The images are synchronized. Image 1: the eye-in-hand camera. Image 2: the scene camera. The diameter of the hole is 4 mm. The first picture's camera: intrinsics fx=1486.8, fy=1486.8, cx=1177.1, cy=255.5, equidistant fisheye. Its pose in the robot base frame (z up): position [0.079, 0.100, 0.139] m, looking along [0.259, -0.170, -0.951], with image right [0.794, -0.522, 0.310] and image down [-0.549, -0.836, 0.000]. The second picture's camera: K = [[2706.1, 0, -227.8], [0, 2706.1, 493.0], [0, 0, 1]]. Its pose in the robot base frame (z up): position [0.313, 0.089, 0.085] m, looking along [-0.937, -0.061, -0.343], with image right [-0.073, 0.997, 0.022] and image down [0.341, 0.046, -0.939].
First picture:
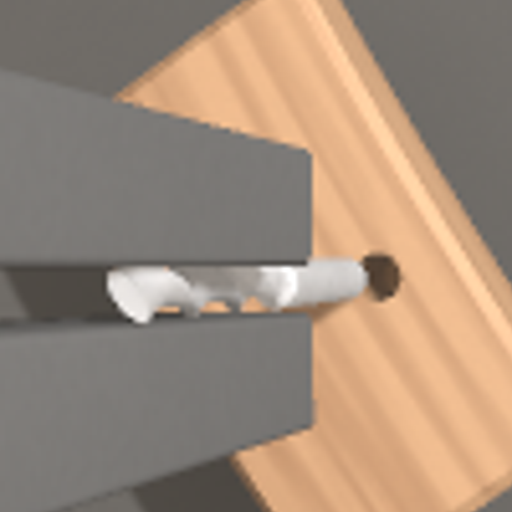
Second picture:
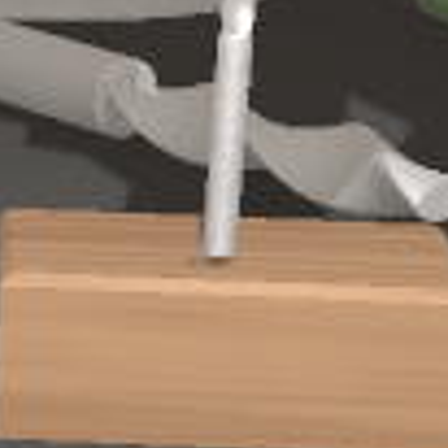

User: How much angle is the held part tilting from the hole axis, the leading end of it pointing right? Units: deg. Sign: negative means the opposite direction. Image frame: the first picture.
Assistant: 0
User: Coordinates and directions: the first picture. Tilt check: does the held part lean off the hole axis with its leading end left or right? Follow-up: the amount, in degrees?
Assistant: 0 degrees
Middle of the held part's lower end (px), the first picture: (348, 279)
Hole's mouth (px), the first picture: (377, 277)
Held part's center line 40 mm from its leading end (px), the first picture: (185, 291)
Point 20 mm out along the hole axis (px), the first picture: (316, 281)
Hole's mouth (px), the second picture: (207, 263)
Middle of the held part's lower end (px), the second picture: (218, 256)
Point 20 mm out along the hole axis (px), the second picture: (223, 59)
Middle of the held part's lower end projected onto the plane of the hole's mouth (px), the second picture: (218, 257)
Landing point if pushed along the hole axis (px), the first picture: (348, 279)
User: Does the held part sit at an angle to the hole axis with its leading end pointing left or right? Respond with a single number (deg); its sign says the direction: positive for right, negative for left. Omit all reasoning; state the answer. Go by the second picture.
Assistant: 0
